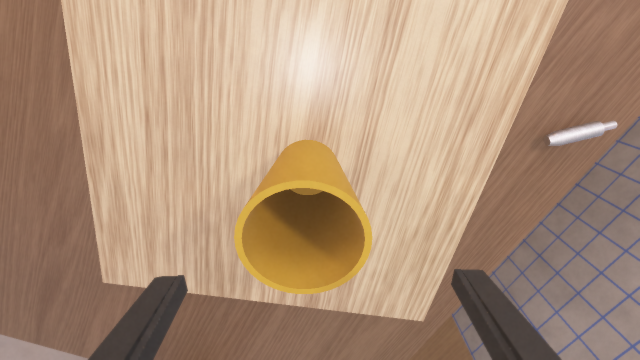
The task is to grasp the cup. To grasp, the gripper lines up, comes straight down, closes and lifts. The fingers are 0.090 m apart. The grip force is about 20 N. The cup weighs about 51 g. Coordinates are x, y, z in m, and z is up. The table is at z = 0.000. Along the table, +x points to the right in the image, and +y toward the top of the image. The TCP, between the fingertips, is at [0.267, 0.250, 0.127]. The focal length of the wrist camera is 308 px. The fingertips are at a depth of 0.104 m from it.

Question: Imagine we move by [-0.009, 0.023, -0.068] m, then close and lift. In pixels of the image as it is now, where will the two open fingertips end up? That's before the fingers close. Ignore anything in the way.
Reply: [211, 150] and [388, 146]

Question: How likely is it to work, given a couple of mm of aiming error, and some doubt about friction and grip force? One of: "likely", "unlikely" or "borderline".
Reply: unlikely

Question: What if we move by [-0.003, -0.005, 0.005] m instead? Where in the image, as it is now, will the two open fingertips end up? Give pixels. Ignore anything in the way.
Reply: [175, 304] and [447, 298]

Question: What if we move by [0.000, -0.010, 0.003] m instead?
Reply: [188, 309] and [450, 303]

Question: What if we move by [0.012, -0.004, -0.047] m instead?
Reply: [251, 217] and [436, 213]

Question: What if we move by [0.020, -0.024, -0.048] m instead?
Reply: [270, 251] and [445, 247]

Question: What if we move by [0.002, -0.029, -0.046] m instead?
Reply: [234, 260] and [409, 256]

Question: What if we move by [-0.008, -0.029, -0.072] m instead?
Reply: [228, 232] and [381, 229]
